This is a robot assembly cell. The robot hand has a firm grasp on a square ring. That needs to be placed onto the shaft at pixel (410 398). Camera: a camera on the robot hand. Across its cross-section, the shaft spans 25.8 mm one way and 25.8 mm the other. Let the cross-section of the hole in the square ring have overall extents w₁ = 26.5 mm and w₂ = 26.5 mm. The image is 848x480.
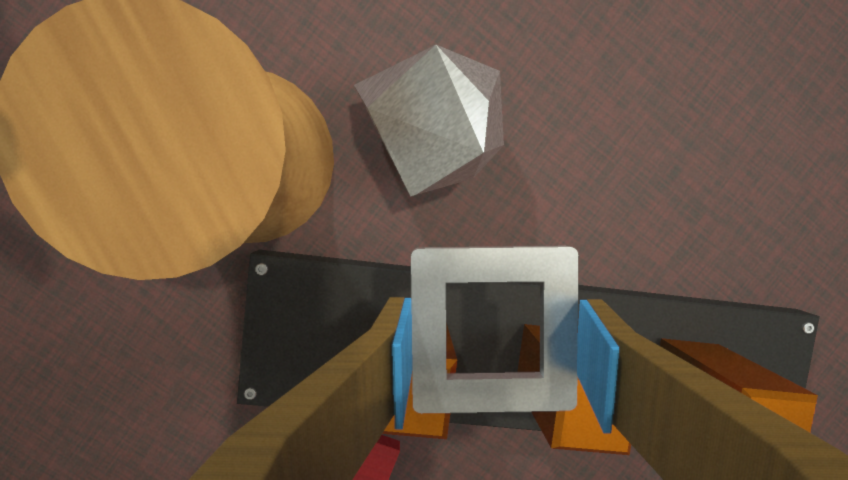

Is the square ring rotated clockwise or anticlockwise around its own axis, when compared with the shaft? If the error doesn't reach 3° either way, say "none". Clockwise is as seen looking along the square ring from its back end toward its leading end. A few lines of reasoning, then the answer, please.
Across its leading end, its midline runs from [412, 327] to [572, 325]
Matched to the shaft, that would run from [412, 317] to [571, 335]
So it's rolled about 7° anticlockwise
Final answer: anticlockwise

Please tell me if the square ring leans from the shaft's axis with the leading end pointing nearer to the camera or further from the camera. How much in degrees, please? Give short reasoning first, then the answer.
If it were straight, the square ring would be seen about 18° from end-on
It's seen about 15° from end-on
Its back end leans 18 - 15 = 3° nearer to the camera, so its leading end points further from the camera
Final answer: 3° further

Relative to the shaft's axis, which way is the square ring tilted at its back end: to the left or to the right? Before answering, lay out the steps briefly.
Leading end at [492, 326]
10 mm back along its center line: [497, 335]
If it were straight, that would be at [499, 336]
The difference has a component of 1.0 px to the left
At about 3.84 px/mm, that's 1.0 / 3.84 = 0.3 mm
Its back end leans asin(0.3 / 10) = 2° that way, so its leading end points to the right
Final answer: left

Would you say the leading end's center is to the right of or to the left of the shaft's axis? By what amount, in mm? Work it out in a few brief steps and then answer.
Leading end at [492, 326], shaft at [410, 398]
Gap along the axis ≈ 12.0 mm
Pushed straight on, it lands at [486, 315]
Its miss has a component of 92.7 px to the right
Scale that way ≈ 3.3 px/mm
Offset = 92.7 / 3.3 = 28.1 mm
Final answer: 28.1 mm right

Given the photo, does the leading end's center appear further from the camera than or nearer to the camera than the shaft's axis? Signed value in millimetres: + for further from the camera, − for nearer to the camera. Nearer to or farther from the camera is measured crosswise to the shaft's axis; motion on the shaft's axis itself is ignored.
-19.7

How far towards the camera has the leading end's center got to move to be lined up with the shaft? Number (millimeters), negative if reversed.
-19.7

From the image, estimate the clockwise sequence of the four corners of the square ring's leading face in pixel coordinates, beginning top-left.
[411, 247], [572, 245], [571, 403], [413, 406]

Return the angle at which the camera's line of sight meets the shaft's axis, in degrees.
23

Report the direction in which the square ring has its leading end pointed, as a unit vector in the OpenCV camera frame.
[-0.02, -0.06, 1.00]

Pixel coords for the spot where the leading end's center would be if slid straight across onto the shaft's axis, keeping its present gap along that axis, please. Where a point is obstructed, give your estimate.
[411, 416]
